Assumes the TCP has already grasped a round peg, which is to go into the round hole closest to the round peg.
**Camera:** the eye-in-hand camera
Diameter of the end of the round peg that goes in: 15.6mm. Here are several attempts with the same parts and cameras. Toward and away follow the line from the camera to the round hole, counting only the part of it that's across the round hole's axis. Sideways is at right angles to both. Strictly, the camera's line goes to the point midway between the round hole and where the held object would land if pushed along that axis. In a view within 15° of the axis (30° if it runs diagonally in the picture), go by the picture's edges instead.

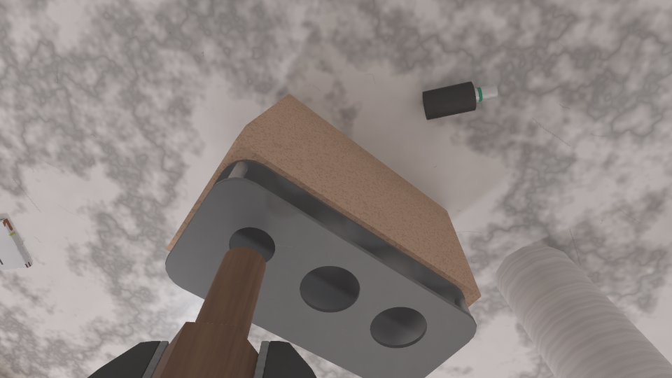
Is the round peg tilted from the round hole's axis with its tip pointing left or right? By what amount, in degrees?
0°

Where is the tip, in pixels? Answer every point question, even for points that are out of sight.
(245, 261)

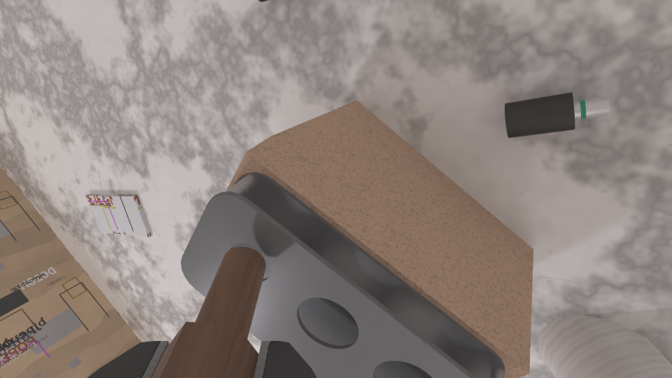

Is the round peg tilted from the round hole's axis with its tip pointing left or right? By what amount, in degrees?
Left, 16°

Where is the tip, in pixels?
(245, 261)

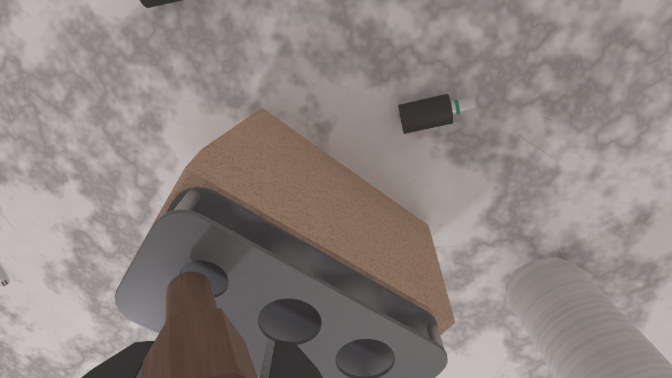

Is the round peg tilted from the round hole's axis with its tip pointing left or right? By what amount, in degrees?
Left, 13°

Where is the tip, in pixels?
(189, 290)

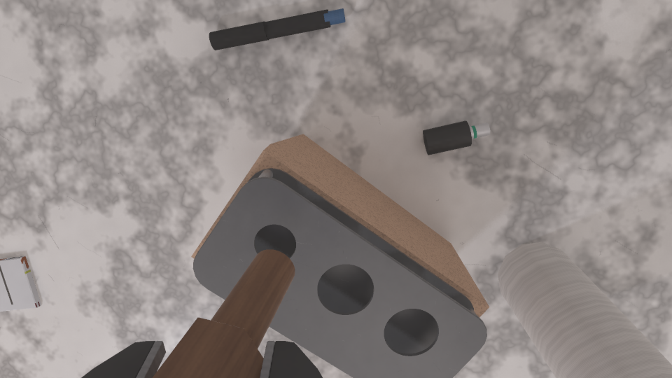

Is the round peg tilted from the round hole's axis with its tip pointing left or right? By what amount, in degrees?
Right, 8°

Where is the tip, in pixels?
(275, 265)

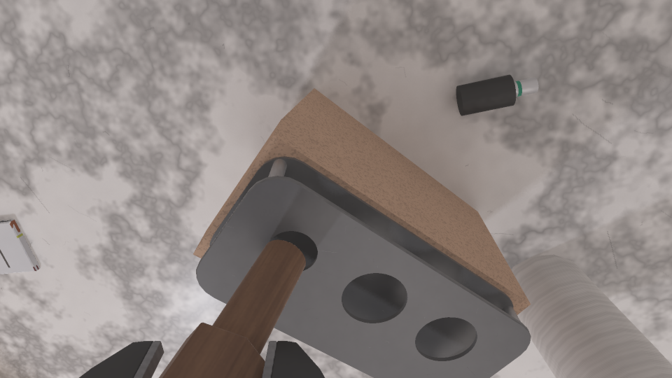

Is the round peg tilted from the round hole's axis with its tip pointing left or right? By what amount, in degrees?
Right, 15°

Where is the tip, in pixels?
(286, 253)

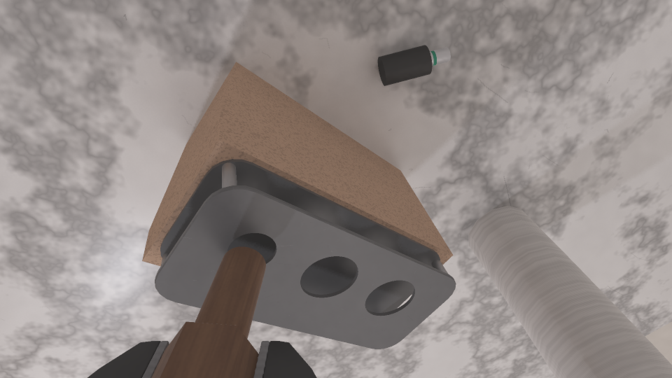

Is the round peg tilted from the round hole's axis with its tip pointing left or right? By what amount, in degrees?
Right, 15°

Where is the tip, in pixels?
(245, 261)

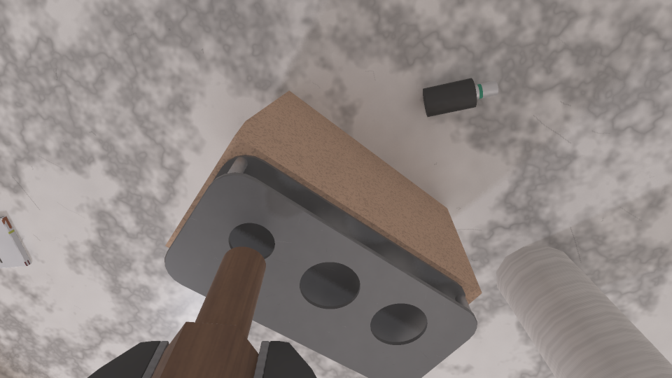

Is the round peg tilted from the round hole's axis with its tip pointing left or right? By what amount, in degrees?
0°

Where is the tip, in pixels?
(245, 261)

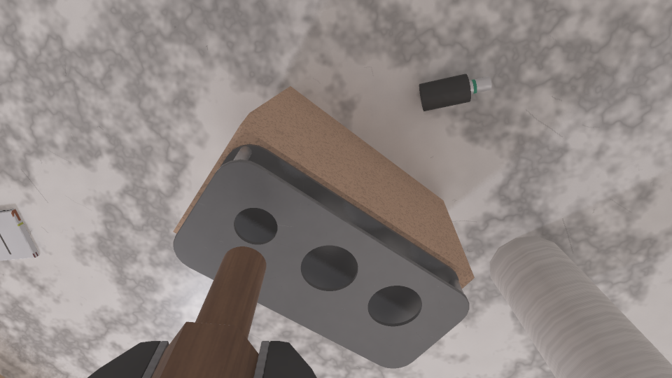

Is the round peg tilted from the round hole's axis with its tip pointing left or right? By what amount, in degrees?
0°

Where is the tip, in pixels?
(245, 261)
